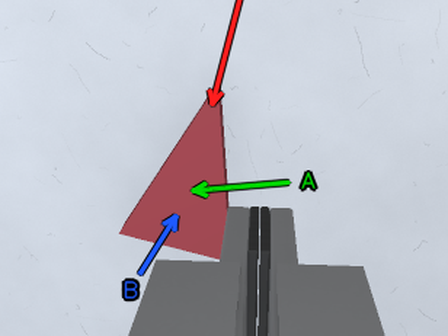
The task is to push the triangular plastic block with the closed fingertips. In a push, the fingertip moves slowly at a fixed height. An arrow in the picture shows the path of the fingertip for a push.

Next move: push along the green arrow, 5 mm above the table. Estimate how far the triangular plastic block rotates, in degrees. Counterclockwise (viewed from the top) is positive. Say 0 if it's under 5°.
0
